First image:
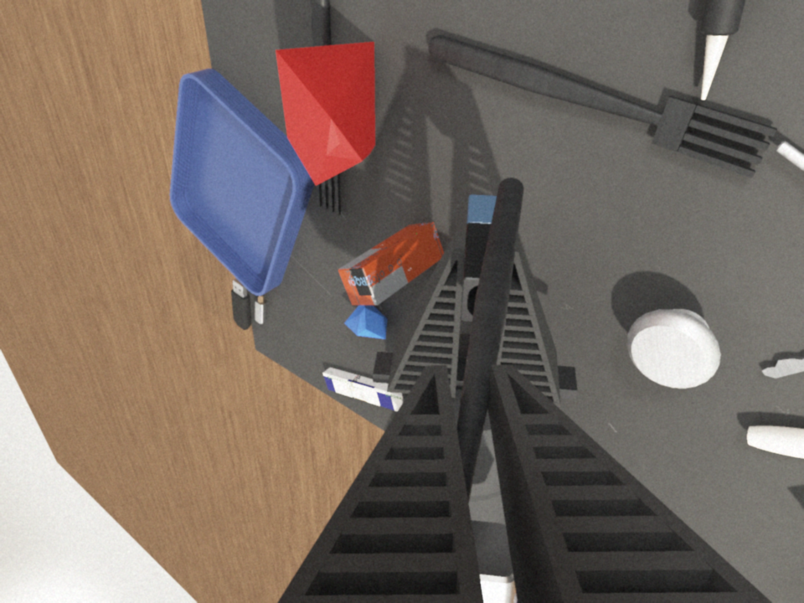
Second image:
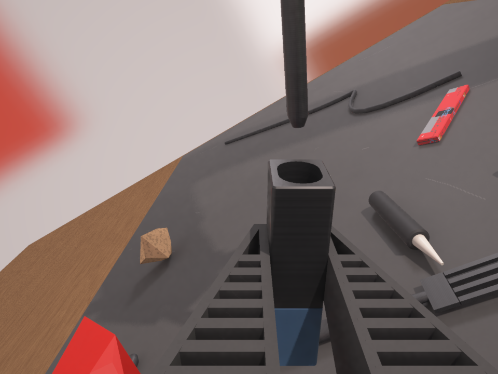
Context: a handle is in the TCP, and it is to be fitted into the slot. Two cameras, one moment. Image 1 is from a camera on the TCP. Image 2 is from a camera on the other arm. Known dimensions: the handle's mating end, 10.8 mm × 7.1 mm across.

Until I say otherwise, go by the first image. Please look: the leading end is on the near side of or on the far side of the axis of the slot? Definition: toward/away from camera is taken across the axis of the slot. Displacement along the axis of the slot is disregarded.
near side
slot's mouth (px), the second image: [299, 171]
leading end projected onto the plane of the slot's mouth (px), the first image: [511, 187]
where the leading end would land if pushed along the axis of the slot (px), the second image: [297, 126]
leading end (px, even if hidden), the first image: [511, 188]
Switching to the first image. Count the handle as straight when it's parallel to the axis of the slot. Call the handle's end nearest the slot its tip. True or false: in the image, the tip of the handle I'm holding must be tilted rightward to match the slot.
False
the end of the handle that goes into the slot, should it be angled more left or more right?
left
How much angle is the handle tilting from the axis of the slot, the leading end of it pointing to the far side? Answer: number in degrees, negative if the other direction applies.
-0.5
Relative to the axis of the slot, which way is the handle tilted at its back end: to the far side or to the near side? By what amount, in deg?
far side, 0.5°
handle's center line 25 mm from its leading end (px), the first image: [503, 233]
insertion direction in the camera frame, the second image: [0.00, 0.91, 0.42]
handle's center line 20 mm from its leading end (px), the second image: [295, 67]
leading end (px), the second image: [297, 125]
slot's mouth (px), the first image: [483, 301]
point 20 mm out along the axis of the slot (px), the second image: [304, 91]
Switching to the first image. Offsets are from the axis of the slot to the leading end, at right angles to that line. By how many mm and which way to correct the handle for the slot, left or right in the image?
9 mm left
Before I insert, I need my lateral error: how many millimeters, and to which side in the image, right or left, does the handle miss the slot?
9 mm, right
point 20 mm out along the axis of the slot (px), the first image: [482, 341]
